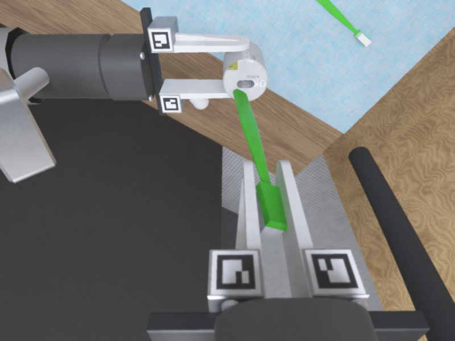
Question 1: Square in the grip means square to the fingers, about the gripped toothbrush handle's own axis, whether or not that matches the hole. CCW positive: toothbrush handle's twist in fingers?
-26°

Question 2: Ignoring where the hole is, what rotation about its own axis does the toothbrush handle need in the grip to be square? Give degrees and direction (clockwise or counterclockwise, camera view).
26° counterclockwise

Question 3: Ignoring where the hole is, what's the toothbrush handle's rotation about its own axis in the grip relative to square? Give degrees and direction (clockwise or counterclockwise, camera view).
26° clockwise

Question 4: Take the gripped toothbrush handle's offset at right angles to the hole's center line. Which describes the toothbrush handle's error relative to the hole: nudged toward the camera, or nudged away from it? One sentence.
It's nudged away from the camera.

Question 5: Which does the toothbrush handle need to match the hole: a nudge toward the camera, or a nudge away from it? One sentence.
It needs a nudge toward the camera.

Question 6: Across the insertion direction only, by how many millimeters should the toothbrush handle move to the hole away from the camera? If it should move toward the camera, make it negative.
-2.3 mm

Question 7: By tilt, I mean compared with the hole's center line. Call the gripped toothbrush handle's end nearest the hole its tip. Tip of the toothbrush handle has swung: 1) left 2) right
1

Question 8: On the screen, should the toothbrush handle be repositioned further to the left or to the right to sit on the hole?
It should be repositioned further to the right.

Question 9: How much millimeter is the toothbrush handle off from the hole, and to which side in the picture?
5.2 mm to the left

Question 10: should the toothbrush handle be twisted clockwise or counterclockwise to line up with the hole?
counterclockwise

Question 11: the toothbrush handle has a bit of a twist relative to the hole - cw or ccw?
cw

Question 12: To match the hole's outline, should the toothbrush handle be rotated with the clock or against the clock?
against

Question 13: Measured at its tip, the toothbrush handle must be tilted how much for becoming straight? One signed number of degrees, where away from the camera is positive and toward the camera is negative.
-2°

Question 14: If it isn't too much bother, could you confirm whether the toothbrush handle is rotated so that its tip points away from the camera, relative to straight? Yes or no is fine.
Yes
